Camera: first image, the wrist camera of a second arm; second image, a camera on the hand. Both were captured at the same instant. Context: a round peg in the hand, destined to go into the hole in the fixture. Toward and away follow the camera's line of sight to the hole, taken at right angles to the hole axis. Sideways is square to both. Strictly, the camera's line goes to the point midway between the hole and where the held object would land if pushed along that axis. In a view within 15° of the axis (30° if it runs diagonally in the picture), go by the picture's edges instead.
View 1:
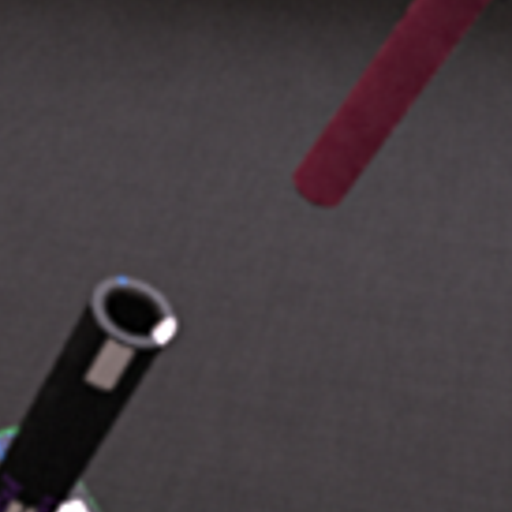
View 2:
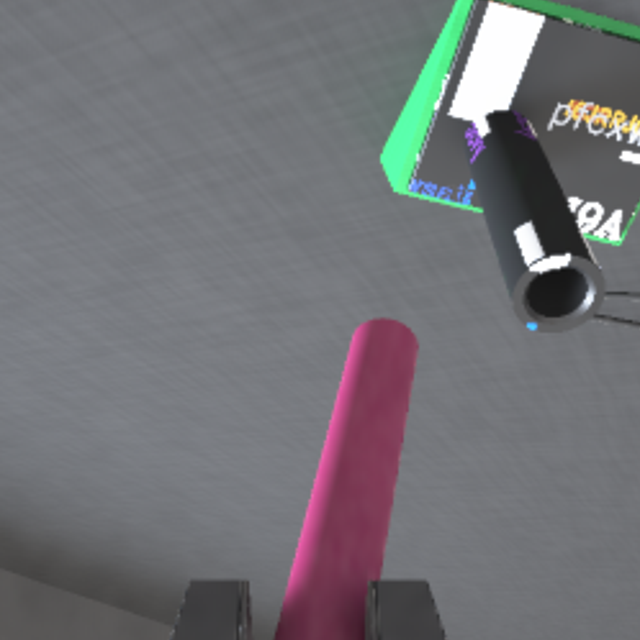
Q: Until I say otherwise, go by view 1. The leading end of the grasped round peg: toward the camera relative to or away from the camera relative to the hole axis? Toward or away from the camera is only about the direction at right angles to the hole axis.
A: away

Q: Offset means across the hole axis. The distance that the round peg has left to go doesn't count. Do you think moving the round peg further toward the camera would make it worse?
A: No

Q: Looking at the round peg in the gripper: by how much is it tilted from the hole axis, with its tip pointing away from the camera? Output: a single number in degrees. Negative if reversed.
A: -11

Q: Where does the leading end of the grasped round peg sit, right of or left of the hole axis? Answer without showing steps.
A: right

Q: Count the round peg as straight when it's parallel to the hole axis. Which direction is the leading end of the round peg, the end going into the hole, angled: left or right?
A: left

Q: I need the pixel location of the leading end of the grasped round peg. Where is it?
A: (312, 193)

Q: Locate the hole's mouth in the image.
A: (133, 311)

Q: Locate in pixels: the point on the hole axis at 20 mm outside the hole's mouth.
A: (173, 243)

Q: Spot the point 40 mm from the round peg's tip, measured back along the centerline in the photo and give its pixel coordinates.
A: (432, 27)

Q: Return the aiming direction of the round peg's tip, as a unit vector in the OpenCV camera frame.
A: [-0.38, 0.70, 0.60]

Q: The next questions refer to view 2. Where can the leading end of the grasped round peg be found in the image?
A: (386, 340)

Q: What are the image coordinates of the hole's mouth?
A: (558, 295)

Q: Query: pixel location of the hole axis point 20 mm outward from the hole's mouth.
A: (584, 360)

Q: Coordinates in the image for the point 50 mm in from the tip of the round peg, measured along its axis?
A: (332, 589)

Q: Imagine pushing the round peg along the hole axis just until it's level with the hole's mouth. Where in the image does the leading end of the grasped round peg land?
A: (377, 264)

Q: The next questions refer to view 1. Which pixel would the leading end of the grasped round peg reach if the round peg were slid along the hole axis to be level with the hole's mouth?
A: (261, 271)
